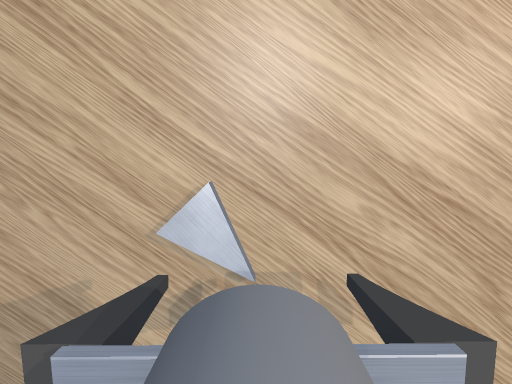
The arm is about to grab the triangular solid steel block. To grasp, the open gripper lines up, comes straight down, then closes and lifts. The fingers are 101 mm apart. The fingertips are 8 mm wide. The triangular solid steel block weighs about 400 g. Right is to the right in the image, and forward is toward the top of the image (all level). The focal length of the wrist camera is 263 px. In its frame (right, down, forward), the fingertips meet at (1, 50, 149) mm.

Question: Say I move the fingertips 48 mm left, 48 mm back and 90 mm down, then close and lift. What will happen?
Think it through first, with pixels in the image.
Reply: Open fingertips: (150, 287) and (259, 286)
Their height above the table: 10 mm
Way in: clear.
Between the pads: nothing. They close 4 mm to the side of it.
Answer: The fingers miss it, and close on air.

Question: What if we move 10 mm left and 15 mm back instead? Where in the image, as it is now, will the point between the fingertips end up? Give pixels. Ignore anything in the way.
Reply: (239, 305)

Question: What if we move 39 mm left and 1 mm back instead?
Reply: (188, 281)
